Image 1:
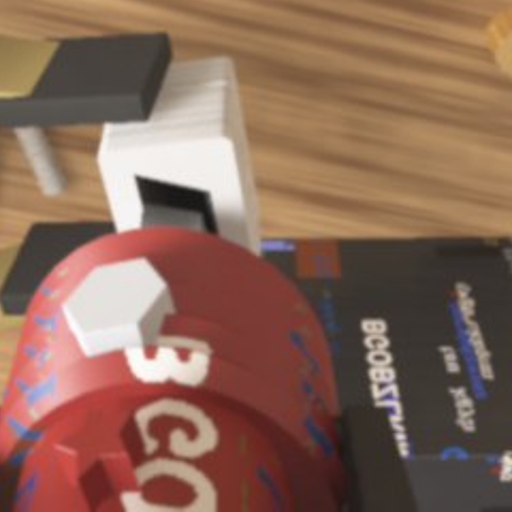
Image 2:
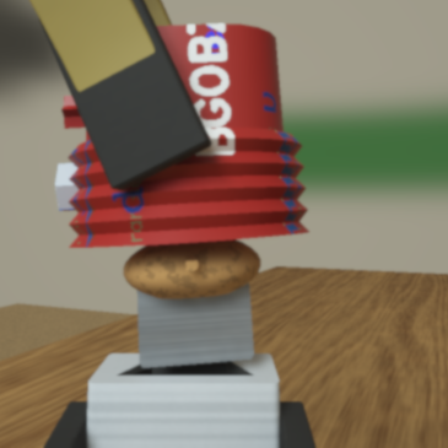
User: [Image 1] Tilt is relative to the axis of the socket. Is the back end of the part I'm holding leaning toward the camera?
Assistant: Yes.
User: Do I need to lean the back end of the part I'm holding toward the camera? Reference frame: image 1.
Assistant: No.
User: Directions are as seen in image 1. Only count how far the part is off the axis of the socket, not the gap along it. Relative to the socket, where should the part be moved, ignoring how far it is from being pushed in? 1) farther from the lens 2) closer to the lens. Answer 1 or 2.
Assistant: 2
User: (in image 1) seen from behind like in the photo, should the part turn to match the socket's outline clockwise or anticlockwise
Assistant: clockwise
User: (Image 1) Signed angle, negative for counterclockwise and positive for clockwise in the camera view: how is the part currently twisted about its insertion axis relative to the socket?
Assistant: -3.3°
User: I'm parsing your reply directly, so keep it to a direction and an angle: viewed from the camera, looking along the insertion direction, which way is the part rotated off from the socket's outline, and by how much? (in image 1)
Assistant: counterclockwise 3.3°
